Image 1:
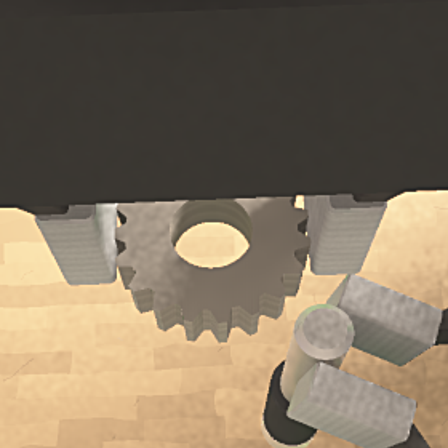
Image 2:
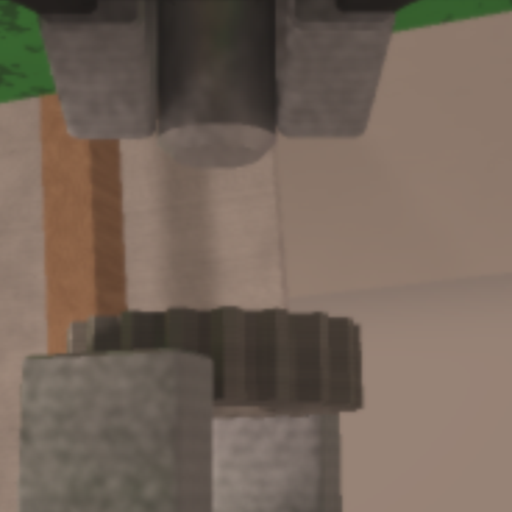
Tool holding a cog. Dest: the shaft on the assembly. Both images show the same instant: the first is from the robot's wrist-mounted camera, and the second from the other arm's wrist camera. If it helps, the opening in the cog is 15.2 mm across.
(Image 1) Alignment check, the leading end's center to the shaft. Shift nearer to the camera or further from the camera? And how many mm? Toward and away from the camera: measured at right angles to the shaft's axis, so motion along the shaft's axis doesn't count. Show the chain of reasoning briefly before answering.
Image 1: leading end at (212, 255), shaft at (325, 328)
Image 2: leading end at (213, 328), shaft at (217, 157)
Let g be the gap along the axis, d the offset away from image 1's camera, and s the offset to the right in image 1
s ≈ -24.9 mm
In image 1 it looks 5.7 mm out along the axis: 0.38 g + 0.9 d + 0.21 s = 5.7
In image 2 it looks 21.4 mm out along the axis: 0.96 g + 0.06 d - 0.27 s = 21.4
Solving: g = 14.9 mm, d = 5.8 mm
Final answer: nearer, 5.8 mm
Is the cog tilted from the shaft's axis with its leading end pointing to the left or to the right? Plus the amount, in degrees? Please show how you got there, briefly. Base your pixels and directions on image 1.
Leading end at (212, 255)
10 mm back along its center line: (211, 230)
If it were straight, that would be at (211, 230)
The difference has a component of 0.0 px to the right
At about 5.45 px/mm, that's 0.0 / 5.45 = 0.0 mm
Its rear end leans asin(0.0 / 10) = 0° that way
Final answer: 0°
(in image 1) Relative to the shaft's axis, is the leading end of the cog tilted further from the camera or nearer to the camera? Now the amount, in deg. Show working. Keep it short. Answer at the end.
If it were straight, the cog would be seen about 27° from end-on
It's seen about 27° from end-on
Its rear end leans 27 - 27 = 0°
Final answer: 0°
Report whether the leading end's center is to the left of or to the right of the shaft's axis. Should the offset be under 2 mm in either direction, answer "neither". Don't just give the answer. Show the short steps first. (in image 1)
Leading end at (212, 255), shaft at (325, 328)
Gap along the axis ≈ 14.9 mm
Pushed straight on, it lands at (213, 287)
Its miss has a component of 116.4 px to the left
Scale that way ≈ 4.68 px/mm
Offset = 116.4 / 4.68 = 24.9 mm
Final answer: left
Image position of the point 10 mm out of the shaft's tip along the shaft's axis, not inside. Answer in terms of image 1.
(332, 310)
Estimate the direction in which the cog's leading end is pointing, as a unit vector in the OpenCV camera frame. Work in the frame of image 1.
[0.01, 0.36, 0.93]
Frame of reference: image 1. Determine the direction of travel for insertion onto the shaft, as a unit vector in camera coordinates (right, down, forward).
[0.01, 0.36, 0.93]
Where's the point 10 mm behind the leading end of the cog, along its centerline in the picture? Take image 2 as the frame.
(214, 409)
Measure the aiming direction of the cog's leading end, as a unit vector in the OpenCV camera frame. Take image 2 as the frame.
[-0.01, -0.98, 0.20]
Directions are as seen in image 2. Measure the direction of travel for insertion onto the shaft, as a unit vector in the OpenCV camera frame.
[-0.01, -0.98, 0.20]
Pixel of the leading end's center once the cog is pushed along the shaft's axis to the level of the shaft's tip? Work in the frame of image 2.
(212, 212)
